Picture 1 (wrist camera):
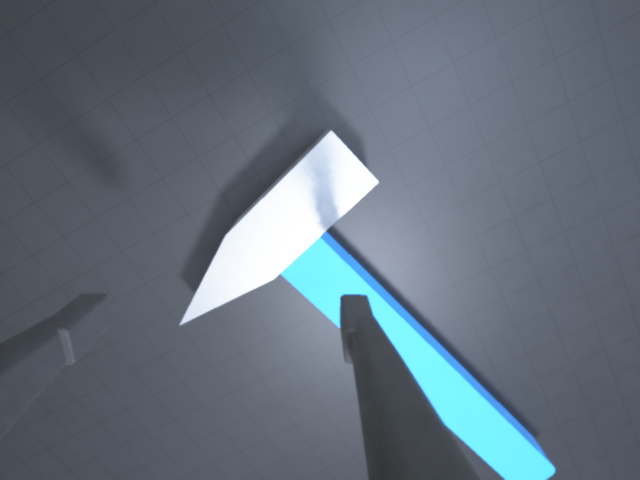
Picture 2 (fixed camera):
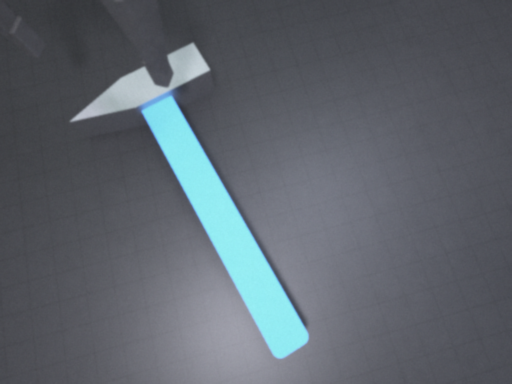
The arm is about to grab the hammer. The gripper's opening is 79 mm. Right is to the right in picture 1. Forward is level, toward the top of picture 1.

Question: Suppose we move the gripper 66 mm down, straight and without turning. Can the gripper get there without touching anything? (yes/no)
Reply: no

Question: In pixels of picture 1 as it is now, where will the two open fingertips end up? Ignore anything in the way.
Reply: (177, 245) and (330, 246)
